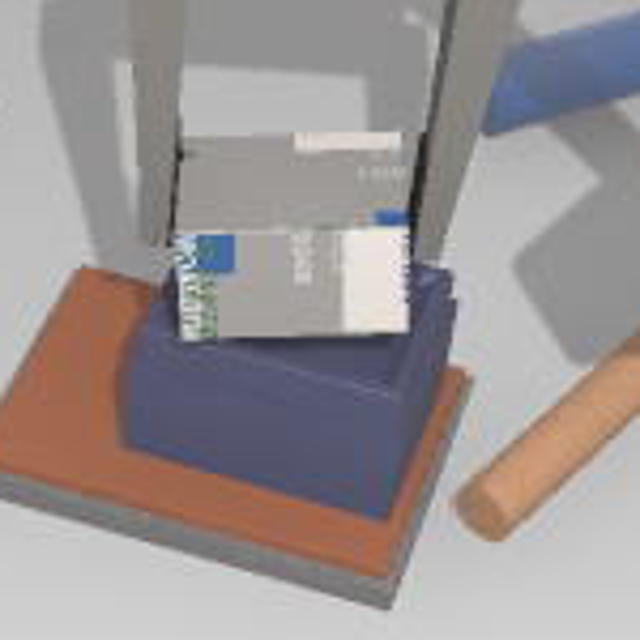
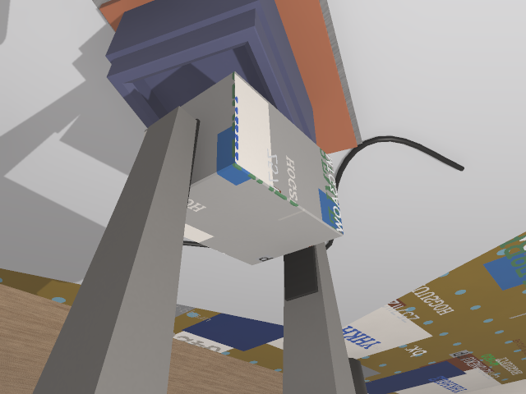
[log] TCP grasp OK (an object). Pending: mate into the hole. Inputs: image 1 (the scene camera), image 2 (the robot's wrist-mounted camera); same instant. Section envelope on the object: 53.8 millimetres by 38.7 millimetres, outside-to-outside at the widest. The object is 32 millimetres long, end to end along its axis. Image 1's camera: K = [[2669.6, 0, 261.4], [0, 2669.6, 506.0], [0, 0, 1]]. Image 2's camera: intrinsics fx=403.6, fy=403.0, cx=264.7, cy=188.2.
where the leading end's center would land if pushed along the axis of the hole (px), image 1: [289, 320]
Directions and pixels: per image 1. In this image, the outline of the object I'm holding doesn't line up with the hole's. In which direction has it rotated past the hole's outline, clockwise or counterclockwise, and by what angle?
Counterclockwise, 18°.
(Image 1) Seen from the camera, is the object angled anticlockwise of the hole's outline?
Yes
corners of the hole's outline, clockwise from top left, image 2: [131, 86], [244, 48], [296, 164], [206, 185]
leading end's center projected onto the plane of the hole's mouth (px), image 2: [245, 123]
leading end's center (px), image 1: [293, 287]
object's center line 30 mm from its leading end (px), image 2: [245, 221]
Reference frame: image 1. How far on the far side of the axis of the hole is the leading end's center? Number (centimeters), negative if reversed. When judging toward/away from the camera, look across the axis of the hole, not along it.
-0.87
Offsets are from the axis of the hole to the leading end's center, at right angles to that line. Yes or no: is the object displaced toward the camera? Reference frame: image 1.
Yes
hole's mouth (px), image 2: [222, 129]
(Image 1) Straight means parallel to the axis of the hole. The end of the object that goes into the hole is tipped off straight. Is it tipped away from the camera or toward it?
toward
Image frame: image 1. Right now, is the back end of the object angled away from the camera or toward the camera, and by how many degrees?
Away from the camera, 2 degrees
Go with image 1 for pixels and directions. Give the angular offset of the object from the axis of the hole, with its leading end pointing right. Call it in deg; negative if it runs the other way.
7
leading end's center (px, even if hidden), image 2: [244, 144]
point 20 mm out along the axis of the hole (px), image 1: [309, 235]
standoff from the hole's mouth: 1.06 cm
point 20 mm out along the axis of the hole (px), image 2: [218, 170]
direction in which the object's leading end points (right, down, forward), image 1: [0.03, 0.73, 0.68]
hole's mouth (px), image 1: [300, 298]
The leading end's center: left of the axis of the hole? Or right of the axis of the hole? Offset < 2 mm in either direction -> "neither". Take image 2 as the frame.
right
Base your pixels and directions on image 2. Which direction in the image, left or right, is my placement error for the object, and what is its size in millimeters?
Right, 8.1 mm
